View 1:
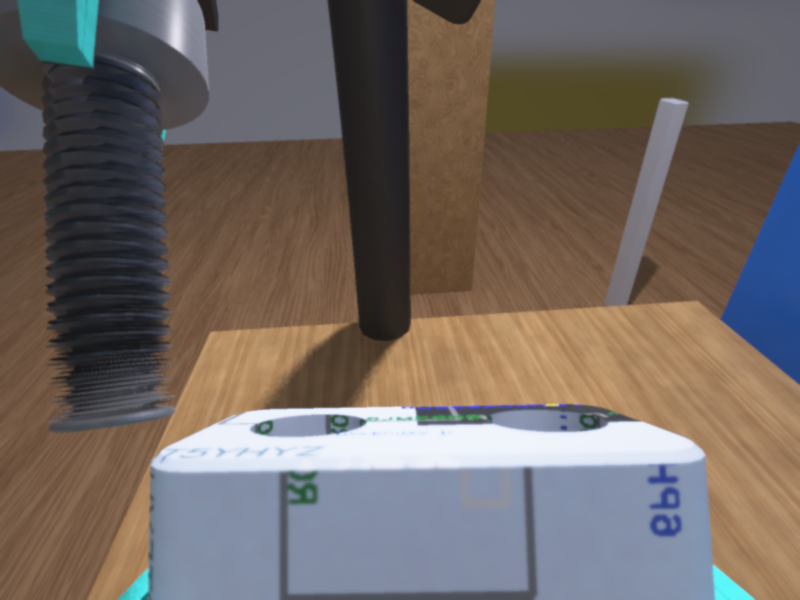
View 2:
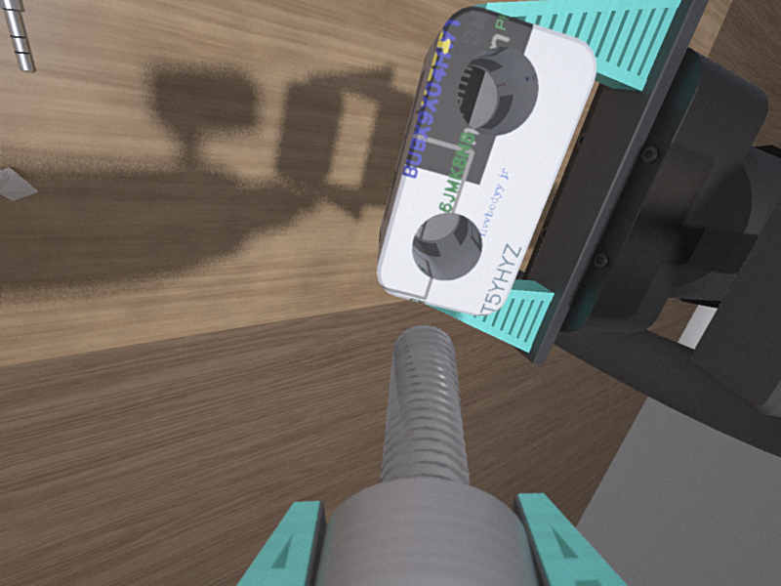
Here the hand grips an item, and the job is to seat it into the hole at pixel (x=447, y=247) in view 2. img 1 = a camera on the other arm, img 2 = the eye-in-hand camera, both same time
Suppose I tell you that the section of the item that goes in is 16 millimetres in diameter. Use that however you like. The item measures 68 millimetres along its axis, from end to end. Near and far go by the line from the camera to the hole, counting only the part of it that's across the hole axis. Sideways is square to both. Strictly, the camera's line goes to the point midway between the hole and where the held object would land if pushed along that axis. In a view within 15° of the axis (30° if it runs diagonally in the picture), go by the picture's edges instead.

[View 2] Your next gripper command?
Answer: Tilt the item's tail end 5° right and 3° to the near side, pivoting on its tip. Shift the item 11.9 mm right and 24.8 mm to the near side. Then guide it straight in.
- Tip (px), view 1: [116, 422]
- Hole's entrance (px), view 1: [309, 424]
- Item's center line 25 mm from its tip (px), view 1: [110, 253]
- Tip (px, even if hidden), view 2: [423, 349]
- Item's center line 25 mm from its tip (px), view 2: [424, 417]
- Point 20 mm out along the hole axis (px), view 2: [460, 276]
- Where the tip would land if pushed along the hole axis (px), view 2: [423, 347]
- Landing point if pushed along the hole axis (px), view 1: [116, 431]
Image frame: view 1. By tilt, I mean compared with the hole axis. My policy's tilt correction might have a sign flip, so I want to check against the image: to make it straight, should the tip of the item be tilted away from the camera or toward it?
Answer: The tip should be tilted away from the camera.
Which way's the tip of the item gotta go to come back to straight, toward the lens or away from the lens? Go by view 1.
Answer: Away
